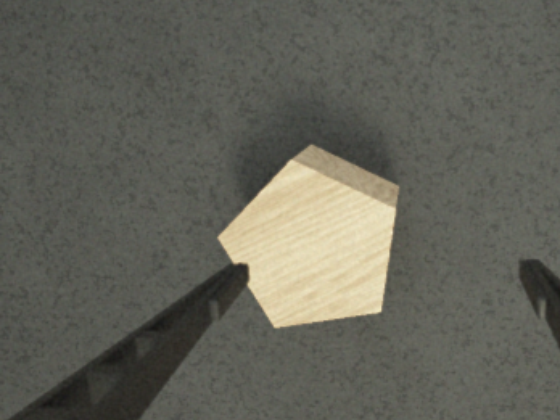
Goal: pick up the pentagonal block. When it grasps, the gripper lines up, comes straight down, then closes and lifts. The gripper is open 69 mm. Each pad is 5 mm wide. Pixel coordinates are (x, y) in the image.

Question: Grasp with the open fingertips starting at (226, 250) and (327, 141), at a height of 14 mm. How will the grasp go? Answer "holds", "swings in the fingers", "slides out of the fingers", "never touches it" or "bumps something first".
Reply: holds
